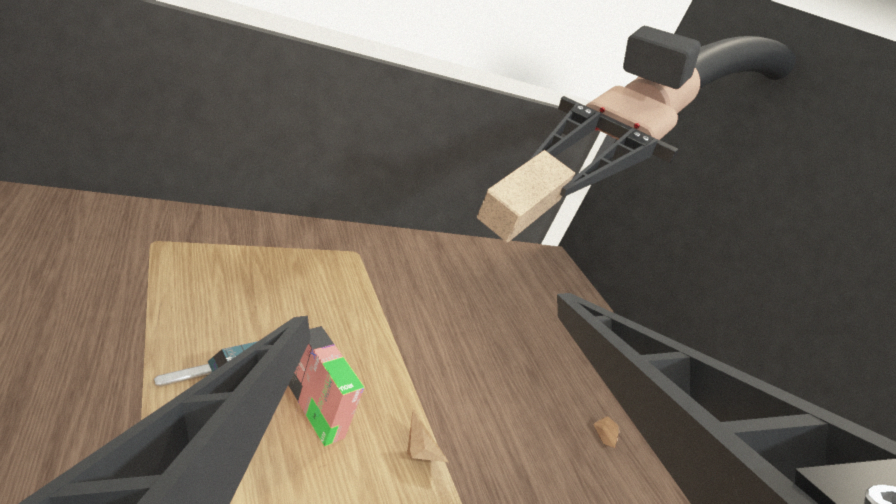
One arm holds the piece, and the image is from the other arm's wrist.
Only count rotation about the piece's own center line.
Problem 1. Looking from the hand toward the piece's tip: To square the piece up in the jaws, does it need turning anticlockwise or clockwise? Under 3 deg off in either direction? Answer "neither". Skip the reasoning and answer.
Clockwise
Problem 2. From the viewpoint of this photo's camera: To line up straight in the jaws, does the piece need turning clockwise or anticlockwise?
Anticlockwise
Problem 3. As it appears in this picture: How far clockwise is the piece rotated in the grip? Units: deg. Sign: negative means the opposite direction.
10
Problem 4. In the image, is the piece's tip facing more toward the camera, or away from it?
Toward
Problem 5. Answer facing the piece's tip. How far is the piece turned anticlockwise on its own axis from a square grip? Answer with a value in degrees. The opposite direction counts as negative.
-10
